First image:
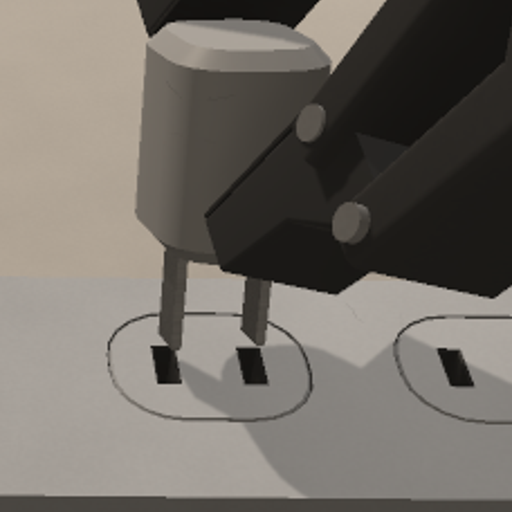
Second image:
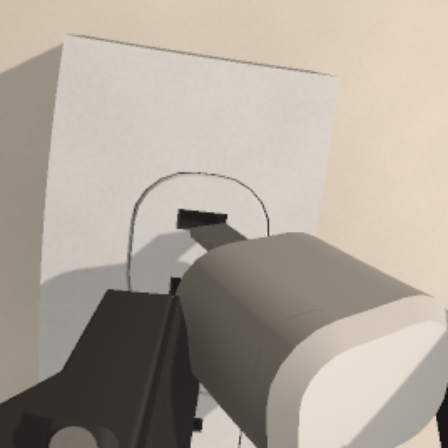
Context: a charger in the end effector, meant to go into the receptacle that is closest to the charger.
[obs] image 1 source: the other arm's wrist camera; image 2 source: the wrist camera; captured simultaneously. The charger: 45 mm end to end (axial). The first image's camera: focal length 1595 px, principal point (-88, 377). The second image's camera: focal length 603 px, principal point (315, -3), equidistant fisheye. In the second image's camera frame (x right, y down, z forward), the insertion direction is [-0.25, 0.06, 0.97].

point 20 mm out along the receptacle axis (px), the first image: (229, 258)
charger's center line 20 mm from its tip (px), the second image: (266, 313)
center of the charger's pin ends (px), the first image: (211, 341)
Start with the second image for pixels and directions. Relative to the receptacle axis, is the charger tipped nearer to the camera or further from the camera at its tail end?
further
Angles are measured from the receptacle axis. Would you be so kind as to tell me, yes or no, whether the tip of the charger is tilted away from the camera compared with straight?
No
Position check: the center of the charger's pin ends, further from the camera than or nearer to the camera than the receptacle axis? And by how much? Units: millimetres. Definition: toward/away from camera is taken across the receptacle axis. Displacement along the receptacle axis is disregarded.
0 mm
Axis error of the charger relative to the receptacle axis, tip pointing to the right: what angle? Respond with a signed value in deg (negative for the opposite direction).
-18
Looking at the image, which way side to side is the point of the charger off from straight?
Left
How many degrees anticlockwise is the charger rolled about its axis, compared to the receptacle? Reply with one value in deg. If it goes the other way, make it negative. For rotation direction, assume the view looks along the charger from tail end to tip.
8
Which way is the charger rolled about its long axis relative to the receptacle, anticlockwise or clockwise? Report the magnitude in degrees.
anticlockwise, 8 degrees
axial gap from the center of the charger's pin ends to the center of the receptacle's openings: 3 mm
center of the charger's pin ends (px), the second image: (207, 263)
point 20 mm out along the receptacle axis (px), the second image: (207, 303)
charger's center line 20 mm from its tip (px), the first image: (222, 210)
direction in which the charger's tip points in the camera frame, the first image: [-0.01, 0.92, 0.39]
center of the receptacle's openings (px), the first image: (209, 364)
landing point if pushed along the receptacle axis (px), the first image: (207, 358)
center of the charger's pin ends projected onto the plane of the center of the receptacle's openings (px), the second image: (206, 256)
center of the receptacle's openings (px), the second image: (197, 255)
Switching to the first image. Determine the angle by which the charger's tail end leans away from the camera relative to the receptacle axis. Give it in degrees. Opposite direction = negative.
19
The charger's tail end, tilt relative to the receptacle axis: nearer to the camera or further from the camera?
further
